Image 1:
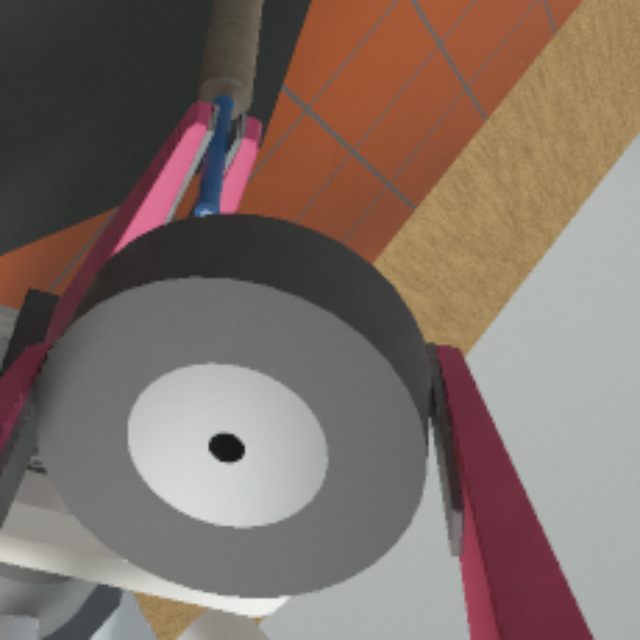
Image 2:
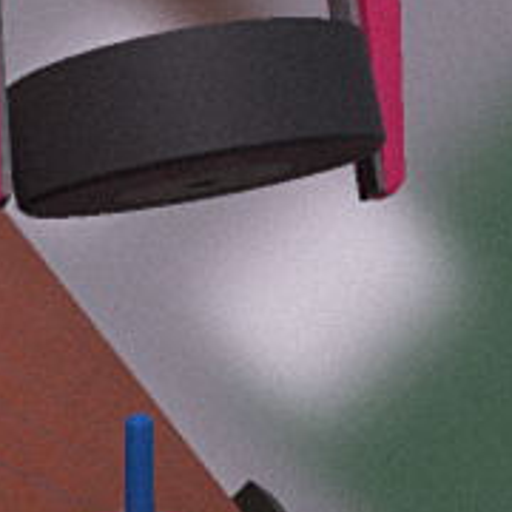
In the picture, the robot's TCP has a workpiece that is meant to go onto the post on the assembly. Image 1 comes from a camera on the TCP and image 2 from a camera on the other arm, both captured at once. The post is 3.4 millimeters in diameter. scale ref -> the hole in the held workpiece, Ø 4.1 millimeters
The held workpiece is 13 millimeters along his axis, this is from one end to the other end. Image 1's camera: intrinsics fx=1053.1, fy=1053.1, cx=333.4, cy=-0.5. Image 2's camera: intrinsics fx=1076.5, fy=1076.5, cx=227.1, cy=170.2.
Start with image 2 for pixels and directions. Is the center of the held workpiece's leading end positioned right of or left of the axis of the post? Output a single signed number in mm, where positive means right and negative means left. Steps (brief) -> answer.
Leading end at [204, 183], post at [139, 415]
Gap along the axis ≈ 26.5 mm
Pushed straight on, it lands at [204, 408]
Its miss has a component of 65.2 px right
Scale that way ≈ 8.62 px/mm
Offset = 65.2 / 8.62 = 7.6 mm
Answer: 7.6
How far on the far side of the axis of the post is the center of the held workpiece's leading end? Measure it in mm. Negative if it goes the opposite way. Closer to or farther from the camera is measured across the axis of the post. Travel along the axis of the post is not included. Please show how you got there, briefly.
Image 2: leading end at [204, 183], post at [139, 415]
Image 1: leading end at [250, 367], post at [206, 215]
Let g be the gap along the axis, d the offset away from image 2's camera, and s the offset to the right in image 2
s ≈ 7.6 mm
In image 2 it looks 26.3 mm out along the axis: 0.97 g + 0.24 d - 0.01 s = 26.3
In image 1 it looks 17.0 mm out along the axis: 0.68 g - 0.72 d + 0.12 s = 17.0
Solving: g = 26.5 mm, d = 2.7 mm
Answer: 2.7
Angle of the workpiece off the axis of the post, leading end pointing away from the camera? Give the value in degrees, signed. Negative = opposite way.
-8
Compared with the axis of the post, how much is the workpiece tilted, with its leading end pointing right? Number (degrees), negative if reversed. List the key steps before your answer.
Leading end at [204, 183]
10 mm back along its center line: [188, 100]
If it were straight, that would be at [204, 98]
The difference has a component of 15.2 px left
At about 8.52 px/mm, that's 15.2 / 8.52 = 1.8 mm
Its rear end leans asin(1.8 / 10) = 10° that way, so its leading end points right
Answer: 10
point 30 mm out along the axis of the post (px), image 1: [180, 391]
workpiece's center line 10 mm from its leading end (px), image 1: [232, 426]
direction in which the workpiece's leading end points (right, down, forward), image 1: [0.12, -0.34, 0.93]
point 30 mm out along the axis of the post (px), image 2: [138, 153]
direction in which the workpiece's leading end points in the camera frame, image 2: [0.19, 0.98, -0.11]
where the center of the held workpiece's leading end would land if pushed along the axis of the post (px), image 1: [263, 215]
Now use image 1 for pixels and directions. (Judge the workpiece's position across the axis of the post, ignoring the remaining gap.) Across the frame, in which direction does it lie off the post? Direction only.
right
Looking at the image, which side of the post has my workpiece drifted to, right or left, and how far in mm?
Right, 7.9 mm
